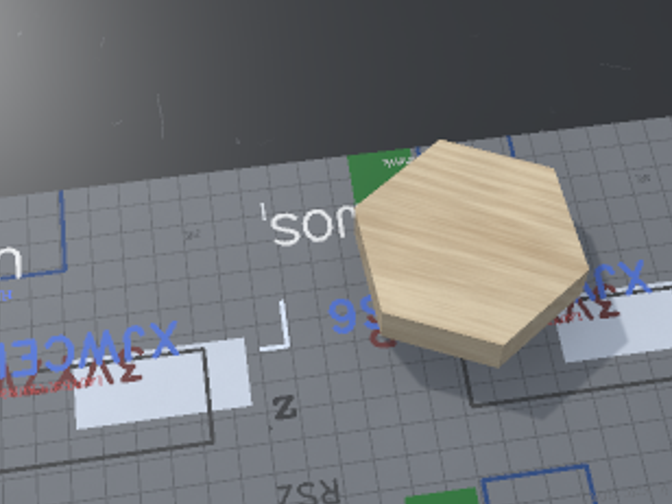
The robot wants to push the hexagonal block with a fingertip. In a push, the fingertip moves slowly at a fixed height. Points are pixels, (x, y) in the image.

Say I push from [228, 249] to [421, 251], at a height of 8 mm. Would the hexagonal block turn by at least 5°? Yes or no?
No
